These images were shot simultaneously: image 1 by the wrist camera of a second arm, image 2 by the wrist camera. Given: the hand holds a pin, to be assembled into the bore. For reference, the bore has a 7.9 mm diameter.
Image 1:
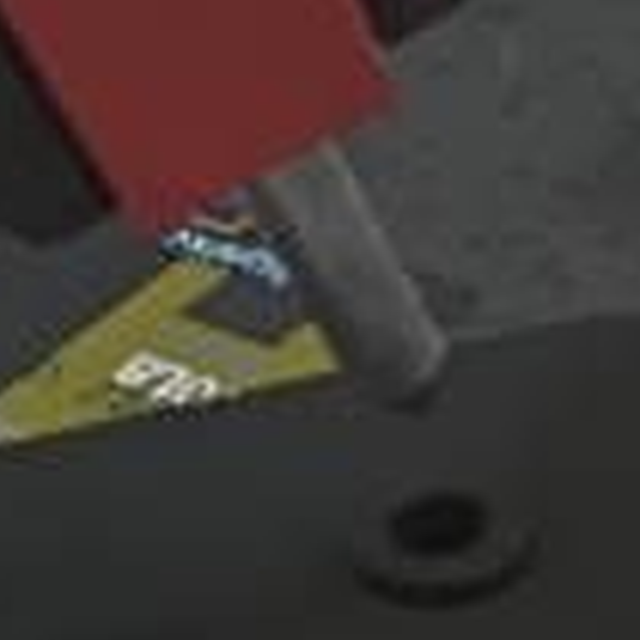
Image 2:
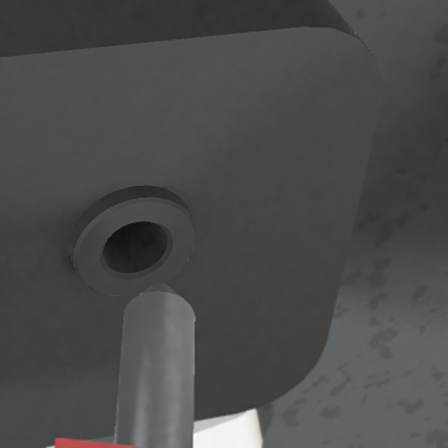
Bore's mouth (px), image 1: [439, 520]
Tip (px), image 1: [421, 410]
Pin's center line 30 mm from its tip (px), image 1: [244, 95]
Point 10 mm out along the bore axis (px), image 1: [428, 413]
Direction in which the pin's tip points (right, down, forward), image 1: [0.44, 0.61, 0.67]
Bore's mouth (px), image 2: [136, 250]
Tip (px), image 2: [160, 287]
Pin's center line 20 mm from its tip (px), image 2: [154, 431]
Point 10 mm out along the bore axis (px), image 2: [162, 309]
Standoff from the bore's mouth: 8.8 mm
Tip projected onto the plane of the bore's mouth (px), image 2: [137, 235]
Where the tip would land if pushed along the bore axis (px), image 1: [430, 504]

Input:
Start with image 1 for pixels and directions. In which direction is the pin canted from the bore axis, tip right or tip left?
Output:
Right

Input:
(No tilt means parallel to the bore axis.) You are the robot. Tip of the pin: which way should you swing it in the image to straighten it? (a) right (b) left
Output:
b

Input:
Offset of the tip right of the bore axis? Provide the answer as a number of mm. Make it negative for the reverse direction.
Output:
-0.5

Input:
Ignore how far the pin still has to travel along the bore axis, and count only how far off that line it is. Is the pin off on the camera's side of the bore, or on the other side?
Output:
the other side

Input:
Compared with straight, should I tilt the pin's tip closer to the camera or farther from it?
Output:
Closer to the camera.

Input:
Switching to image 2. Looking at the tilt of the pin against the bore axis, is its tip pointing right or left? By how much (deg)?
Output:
Right, 18°
